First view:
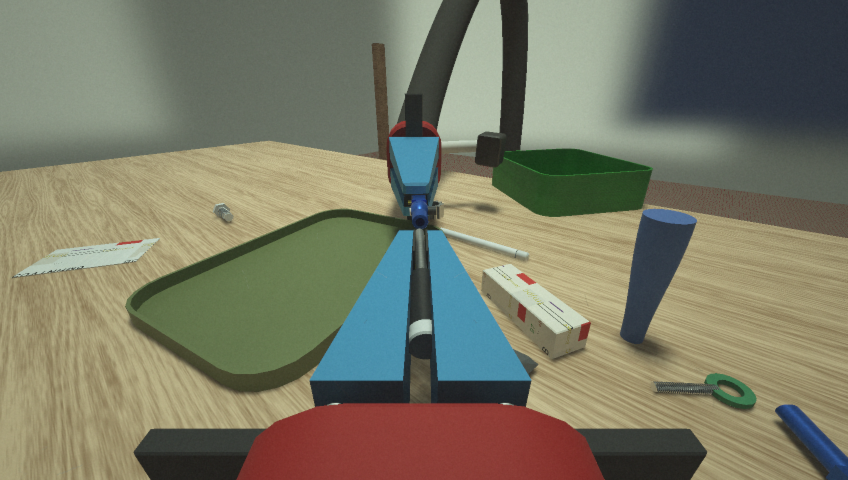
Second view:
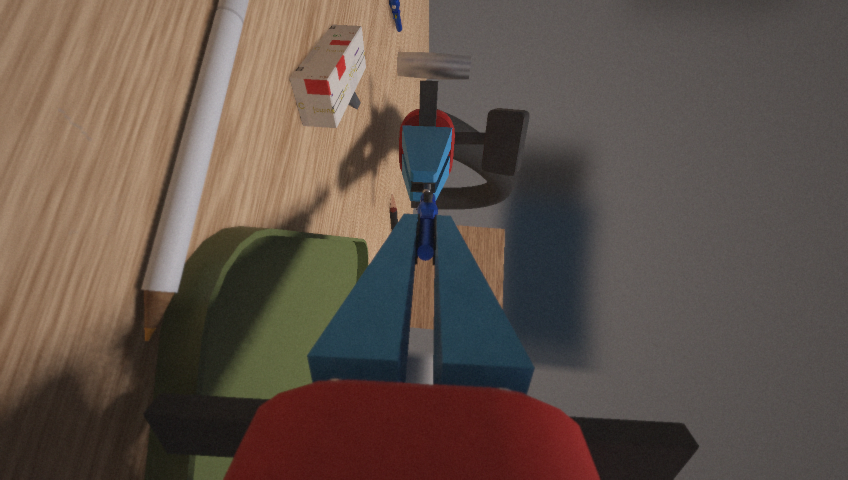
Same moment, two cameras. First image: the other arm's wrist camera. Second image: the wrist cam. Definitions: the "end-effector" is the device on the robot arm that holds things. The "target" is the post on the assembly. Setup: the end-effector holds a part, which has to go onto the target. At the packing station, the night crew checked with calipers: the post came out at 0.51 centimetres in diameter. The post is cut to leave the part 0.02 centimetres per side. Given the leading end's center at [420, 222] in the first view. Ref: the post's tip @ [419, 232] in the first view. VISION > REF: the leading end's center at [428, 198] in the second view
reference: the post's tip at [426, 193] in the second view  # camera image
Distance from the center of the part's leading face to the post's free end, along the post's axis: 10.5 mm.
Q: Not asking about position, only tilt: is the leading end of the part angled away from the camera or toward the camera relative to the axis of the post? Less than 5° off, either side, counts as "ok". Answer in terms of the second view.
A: ok

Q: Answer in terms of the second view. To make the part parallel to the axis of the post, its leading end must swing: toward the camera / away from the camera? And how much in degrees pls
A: 0°

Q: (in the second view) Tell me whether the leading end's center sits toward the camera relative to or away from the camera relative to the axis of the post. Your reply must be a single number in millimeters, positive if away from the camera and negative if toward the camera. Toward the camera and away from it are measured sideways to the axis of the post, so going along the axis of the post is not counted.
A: -0.7
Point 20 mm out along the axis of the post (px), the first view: [418, 217]
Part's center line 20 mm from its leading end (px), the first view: [419, 209]
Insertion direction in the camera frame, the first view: [0.03, 0.44, -0.90]
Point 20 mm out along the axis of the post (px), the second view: [425, 205]
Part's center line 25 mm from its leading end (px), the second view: [427, 215]
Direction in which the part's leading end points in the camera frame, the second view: [0.04, -0.49, 0.87]
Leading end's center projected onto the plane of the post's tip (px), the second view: [428, 192]
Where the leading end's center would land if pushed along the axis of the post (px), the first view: [420, 229]
